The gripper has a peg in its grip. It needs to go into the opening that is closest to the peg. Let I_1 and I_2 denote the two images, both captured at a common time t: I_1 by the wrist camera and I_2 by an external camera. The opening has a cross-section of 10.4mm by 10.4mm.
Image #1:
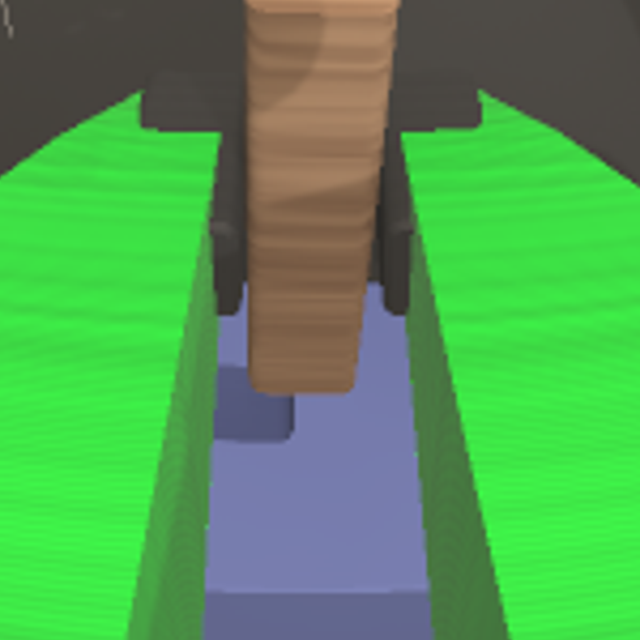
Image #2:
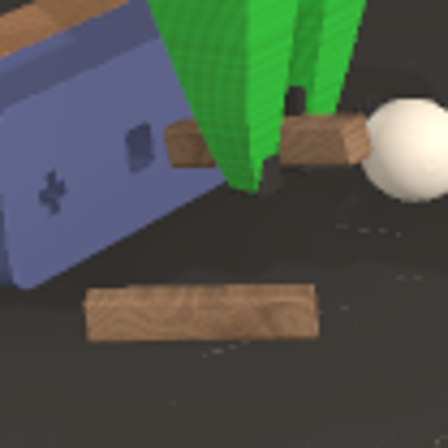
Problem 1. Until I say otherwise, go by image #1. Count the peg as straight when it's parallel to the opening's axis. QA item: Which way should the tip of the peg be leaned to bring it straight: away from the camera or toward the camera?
The tip should be leaned 8° toward the camera.
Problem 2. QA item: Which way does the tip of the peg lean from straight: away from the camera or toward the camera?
The tip leans 8° away from the camera.
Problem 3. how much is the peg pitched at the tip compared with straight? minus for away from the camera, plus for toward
-8°
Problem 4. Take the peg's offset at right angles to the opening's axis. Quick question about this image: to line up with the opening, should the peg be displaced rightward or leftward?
It should be displaced leftward.
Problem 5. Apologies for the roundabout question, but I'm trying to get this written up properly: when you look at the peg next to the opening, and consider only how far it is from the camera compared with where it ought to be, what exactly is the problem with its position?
It's too close to the camera
